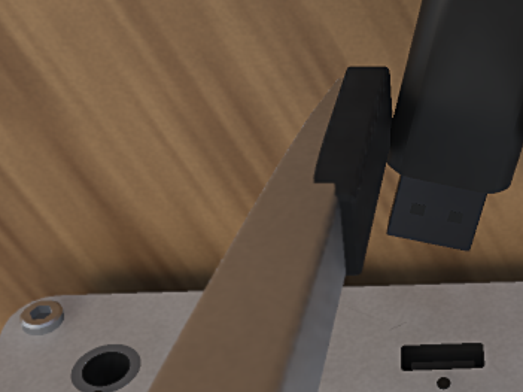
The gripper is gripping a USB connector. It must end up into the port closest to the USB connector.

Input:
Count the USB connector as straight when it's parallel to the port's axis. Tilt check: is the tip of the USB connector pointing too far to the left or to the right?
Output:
left
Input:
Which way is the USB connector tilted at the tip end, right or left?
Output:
Left
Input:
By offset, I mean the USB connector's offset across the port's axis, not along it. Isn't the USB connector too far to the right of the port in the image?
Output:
No
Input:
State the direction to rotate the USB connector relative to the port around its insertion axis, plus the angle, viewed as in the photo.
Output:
counterclockwise, 5.5°
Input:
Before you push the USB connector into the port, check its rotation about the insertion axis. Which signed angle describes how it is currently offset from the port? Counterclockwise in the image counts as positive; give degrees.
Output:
-5.5°
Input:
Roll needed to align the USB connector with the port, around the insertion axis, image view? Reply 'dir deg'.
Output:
ccw 5.5
